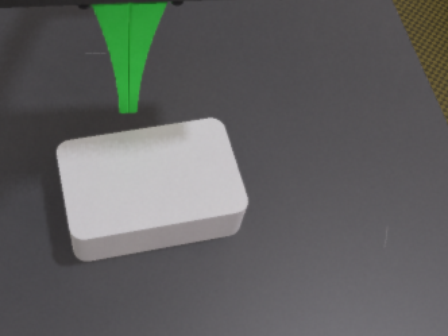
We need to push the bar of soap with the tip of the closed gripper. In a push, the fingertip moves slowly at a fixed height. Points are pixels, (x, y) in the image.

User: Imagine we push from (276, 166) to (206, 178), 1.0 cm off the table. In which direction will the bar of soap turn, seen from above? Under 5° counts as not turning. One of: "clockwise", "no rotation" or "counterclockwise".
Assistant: no rotation

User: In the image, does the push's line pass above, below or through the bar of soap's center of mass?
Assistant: Through it

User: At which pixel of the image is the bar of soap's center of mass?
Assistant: (150, 188)

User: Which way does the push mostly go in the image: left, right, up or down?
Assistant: left
